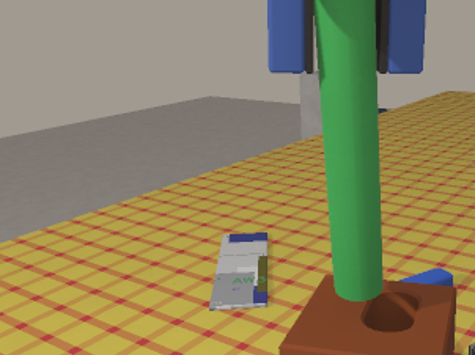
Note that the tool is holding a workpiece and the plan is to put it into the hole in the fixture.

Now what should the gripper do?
Tilt the workpiece's upper end 9 degrees away from the viewer, pivoting on its tip. Roll it 18 degrees clockwise, as seen from its upper end. Move the workpiece 11 mm to the right and 3 mm toward the viewer. Then push it straight in.
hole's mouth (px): [392, 308]
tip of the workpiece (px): [357, 275]
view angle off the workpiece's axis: 55 degrees
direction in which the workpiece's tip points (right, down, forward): [0.06, 0.89, 0.44]
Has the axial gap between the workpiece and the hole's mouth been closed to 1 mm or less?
no
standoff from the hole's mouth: 10 mm
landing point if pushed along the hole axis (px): [357, 303]
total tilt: 9 degrees
